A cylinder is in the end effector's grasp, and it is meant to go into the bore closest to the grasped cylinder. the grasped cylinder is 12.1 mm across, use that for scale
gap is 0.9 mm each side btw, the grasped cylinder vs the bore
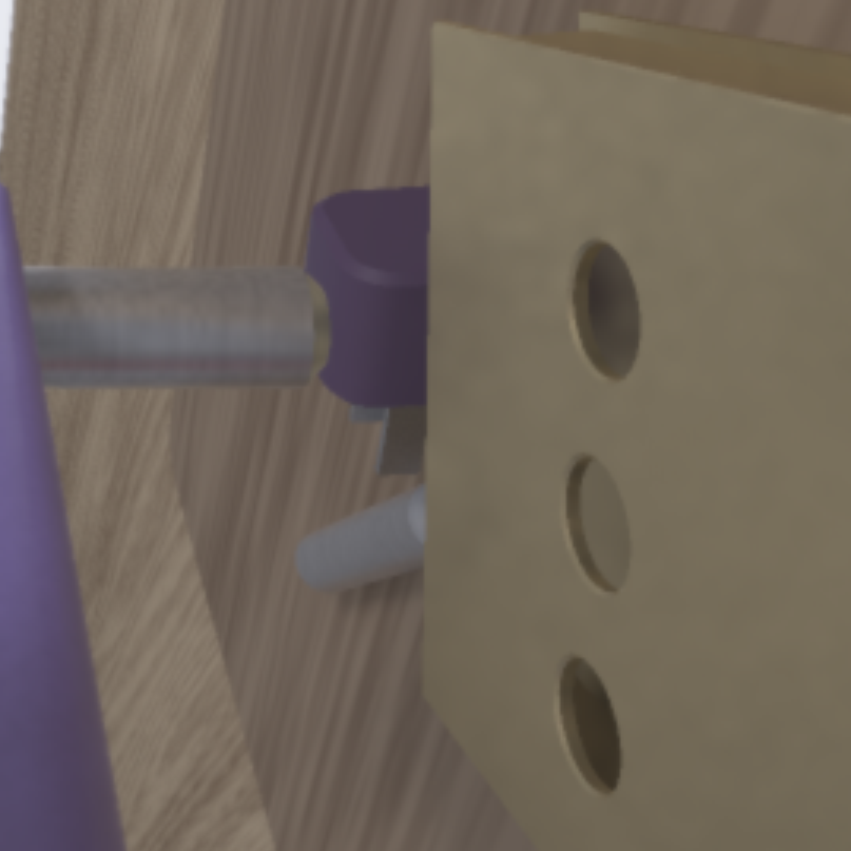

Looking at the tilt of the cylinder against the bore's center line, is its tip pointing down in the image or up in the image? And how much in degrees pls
Down, 3.3°
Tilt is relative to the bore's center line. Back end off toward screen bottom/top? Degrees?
Toward screen top, 3.3°
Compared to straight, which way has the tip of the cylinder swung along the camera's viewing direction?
Toward the camera
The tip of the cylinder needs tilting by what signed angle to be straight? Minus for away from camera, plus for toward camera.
-3.2°
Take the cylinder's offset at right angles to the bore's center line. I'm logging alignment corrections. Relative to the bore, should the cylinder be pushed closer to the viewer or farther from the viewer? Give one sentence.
It should be pushed farther from the viewer.
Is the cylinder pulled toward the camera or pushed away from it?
pulled
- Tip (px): (319, 327)
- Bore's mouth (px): (601, 311)
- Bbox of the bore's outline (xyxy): [568, 243, 638, 379]
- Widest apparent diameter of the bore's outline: 137 px
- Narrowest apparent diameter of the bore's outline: 67 px
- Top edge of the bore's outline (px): (593, 243)
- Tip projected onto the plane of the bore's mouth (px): (636, 308)
